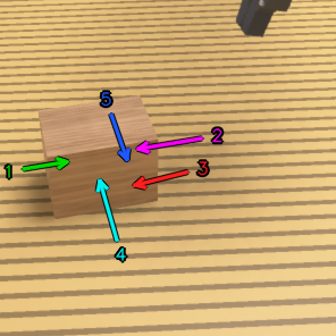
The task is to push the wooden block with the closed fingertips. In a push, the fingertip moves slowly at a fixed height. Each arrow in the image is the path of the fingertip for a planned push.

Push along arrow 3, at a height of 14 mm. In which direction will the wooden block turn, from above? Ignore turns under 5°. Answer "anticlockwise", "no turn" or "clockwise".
clockwise
